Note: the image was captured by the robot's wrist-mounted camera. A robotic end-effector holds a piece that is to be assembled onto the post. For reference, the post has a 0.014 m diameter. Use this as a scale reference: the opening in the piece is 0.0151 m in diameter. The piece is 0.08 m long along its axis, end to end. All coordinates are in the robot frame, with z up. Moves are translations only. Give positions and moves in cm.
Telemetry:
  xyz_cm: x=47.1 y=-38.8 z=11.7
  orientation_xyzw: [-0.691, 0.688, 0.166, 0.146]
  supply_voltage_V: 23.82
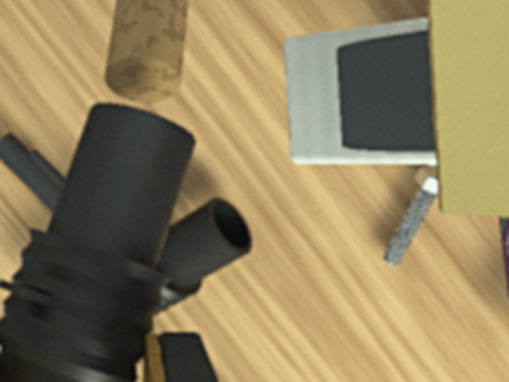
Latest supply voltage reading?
23.82 V
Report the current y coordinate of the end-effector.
-38.8
